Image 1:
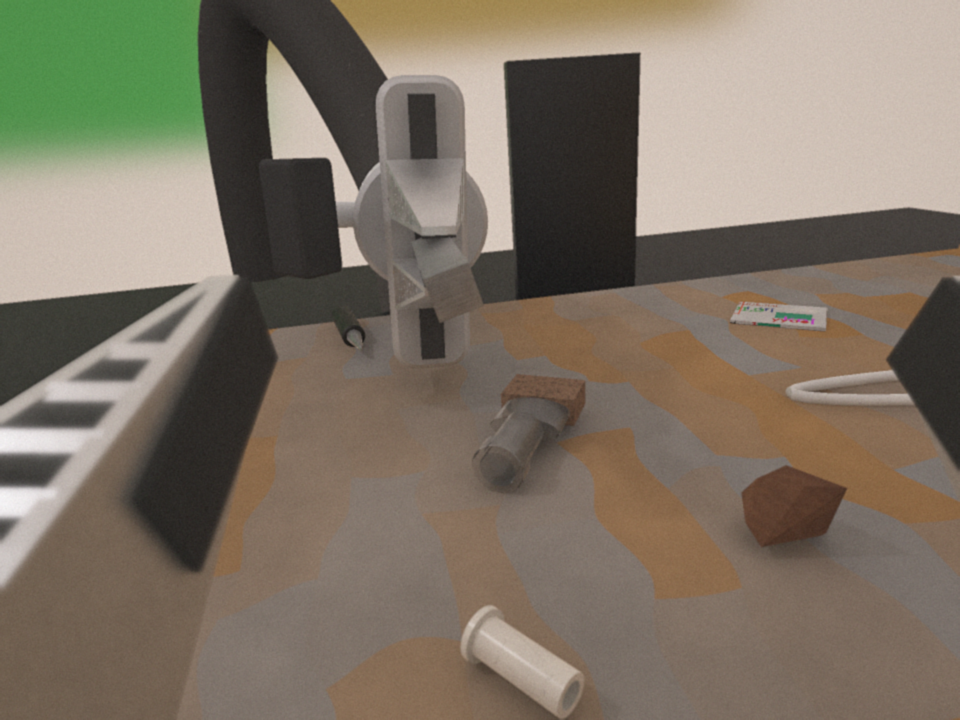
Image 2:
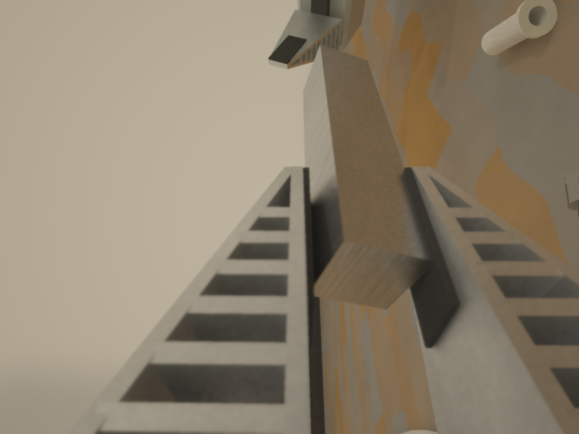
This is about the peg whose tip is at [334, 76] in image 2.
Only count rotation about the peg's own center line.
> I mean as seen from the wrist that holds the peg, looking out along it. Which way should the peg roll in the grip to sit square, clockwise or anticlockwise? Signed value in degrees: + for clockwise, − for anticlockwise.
-18
